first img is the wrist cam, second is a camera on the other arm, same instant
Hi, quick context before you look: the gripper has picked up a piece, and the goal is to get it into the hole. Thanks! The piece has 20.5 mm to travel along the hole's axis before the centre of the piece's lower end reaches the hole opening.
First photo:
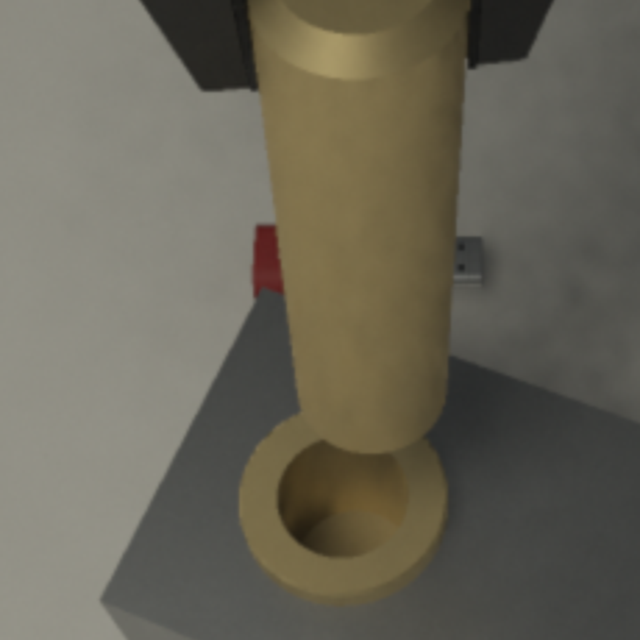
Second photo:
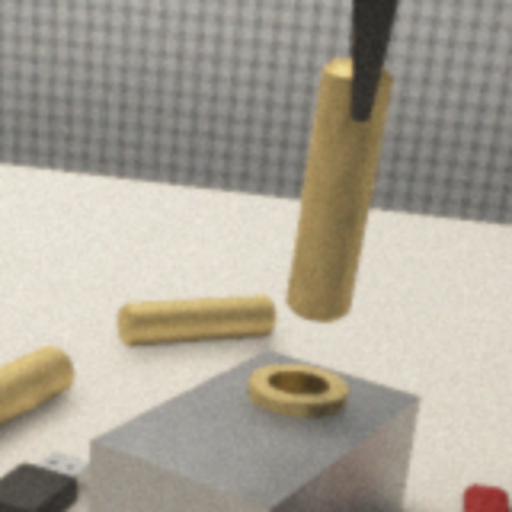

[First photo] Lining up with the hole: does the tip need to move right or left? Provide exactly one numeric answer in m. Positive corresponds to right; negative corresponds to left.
-0.0049
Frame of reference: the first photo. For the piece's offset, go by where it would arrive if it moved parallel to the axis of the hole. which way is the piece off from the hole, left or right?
right
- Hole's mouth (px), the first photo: (342, 496)
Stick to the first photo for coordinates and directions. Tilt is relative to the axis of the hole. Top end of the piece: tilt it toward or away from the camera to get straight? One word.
toward
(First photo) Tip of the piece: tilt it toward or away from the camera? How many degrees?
Away, 3°
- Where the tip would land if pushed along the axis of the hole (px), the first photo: (380, 475)
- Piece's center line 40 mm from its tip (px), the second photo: (345, 148)
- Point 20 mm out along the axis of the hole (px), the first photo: (329, 422)
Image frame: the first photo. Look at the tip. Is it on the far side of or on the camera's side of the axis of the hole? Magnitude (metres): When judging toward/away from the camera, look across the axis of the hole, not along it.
Far side, 0.0019 m
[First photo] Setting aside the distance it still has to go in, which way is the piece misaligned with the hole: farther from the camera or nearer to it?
Farther
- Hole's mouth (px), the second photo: (298, 382)
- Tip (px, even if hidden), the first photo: (372, 397)
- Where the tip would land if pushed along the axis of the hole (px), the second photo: (307, 391)
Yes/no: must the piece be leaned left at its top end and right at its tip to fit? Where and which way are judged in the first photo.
yes
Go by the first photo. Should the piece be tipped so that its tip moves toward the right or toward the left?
Its tip should move toward the right.
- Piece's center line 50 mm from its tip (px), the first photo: (360, 57)
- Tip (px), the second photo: (316, 313)
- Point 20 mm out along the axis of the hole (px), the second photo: (307, 307)
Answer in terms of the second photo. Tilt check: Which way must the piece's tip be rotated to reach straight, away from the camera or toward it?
The tip must be rotated 2° toward the camera.
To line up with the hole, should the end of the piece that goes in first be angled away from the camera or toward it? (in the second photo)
toward
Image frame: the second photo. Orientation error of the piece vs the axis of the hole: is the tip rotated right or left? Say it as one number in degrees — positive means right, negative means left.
-3
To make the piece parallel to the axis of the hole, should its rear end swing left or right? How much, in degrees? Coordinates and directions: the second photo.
Left, 3 deg
